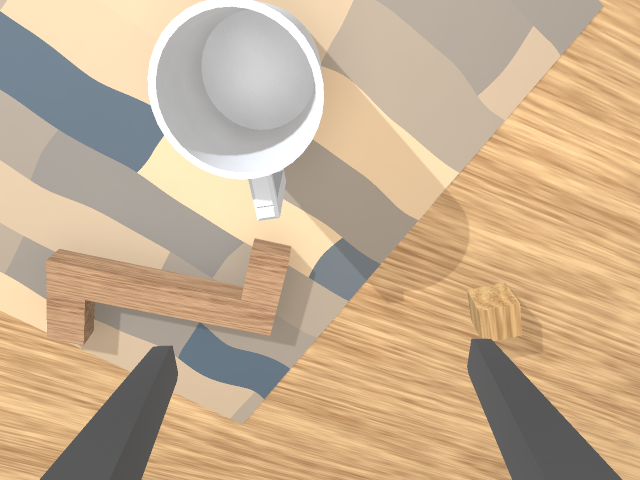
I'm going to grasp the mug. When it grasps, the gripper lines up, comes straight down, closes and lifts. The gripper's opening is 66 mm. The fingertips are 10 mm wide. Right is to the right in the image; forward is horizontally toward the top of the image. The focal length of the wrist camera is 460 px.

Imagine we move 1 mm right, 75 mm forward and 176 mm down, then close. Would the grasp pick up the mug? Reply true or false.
false

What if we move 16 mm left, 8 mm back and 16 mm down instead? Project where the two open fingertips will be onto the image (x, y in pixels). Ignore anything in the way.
(137, 340) and (387, 335)

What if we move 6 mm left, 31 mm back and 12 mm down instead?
(180, 416) and (417, 410)
